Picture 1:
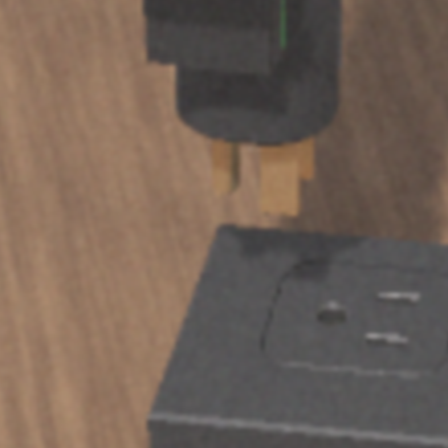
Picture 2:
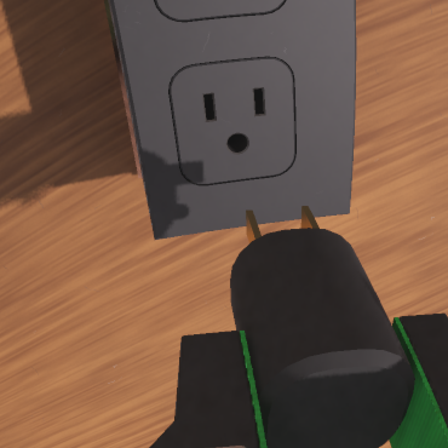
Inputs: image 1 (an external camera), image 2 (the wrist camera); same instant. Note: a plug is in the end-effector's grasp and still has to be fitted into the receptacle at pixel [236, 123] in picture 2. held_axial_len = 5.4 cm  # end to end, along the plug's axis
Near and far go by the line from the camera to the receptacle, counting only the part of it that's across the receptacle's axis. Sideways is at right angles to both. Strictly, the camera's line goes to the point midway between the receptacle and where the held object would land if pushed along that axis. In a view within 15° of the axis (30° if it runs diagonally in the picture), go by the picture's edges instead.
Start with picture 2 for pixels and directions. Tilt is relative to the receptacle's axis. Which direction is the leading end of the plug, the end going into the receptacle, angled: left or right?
right
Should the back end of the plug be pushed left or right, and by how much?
Right, 3°
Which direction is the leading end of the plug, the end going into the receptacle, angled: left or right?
right
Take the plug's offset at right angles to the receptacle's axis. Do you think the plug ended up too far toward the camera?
No
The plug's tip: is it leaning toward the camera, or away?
away
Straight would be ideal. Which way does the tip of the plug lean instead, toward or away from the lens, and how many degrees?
Away from the lens, 2°
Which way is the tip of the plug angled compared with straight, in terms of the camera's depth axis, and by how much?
Away from the camera, 2°
